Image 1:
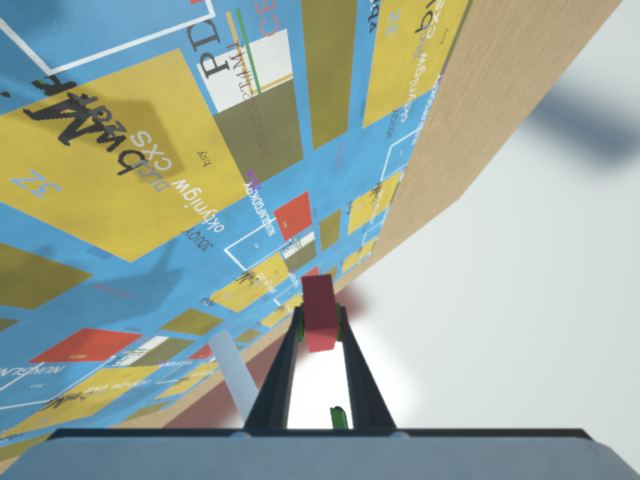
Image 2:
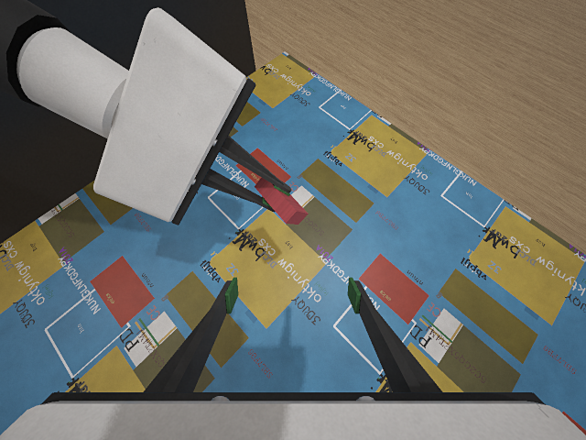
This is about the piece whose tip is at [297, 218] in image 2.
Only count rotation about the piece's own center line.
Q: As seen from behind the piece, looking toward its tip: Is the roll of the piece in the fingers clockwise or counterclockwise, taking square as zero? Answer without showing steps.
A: counterclockwise

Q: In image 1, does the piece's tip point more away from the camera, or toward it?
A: away
